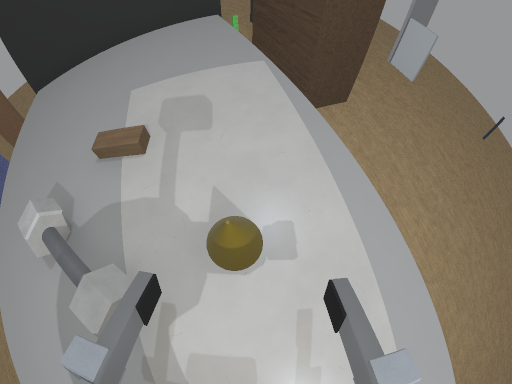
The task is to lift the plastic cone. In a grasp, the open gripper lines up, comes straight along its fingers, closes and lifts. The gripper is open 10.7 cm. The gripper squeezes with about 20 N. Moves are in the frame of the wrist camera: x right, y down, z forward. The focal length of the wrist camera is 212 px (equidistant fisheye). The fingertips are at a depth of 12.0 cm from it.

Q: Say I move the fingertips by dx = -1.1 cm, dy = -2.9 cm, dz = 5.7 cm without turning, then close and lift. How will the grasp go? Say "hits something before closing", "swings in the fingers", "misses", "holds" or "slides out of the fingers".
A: holds

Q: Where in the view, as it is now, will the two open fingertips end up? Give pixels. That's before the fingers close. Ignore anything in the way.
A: (172, 226) and (295, 230)

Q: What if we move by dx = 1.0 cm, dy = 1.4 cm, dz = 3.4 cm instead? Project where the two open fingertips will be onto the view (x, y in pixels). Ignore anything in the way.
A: (190, 283) and (323, 285)

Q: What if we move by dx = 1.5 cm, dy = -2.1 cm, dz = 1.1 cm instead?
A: (182, 249) and (343, 251)

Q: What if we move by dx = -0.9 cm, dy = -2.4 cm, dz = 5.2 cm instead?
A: (172, 233) and (297, 237)

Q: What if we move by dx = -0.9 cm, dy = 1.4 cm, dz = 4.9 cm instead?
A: (174, 275) and (297, 280)

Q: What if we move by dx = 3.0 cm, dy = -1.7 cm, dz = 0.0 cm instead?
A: (201, 262) and (369, 259)

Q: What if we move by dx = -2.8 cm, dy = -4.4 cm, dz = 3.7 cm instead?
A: (144, 210) and (277, 215)

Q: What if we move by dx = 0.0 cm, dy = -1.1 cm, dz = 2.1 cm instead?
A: (169, 258) and (318, 263)

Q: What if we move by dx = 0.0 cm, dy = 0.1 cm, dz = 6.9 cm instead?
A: (189, 255) and (303, 258)
